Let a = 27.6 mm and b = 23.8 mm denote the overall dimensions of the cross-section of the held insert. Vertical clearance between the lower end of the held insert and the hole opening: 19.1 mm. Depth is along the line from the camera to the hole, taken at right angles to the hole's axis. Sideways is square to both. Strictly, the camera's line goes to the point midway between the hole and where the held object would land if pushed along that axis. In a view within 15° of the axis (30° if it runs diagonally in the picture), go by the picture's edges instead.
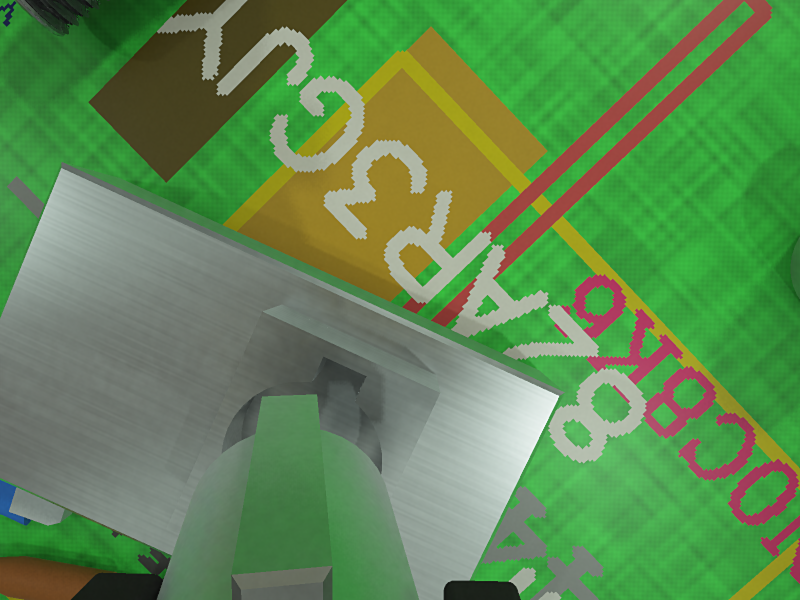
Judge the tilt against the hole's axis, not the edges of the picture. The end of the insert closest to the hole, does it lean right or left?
It leans left.
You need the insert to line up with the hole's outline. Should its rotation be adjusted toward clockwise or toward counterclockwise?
It should be adjusted toward clockwise.
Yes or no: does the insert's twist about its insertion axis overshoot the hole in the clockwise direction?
No
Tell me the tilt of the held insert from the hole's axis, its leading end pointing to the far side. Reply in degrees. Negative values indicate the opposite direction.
-1
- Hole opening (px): [301, 461]
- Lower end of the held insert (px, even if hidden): [291, 517]
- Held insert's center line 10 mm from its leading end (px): [290, 570]
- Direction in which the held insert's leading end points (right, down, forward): [-0.17, -0.19, 0.97]
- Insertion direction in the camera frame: [0.02, -0.07, 1.00]
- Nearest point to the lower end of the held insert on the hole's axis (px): [271, 516]
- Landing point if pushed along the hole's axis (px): [317, 462]
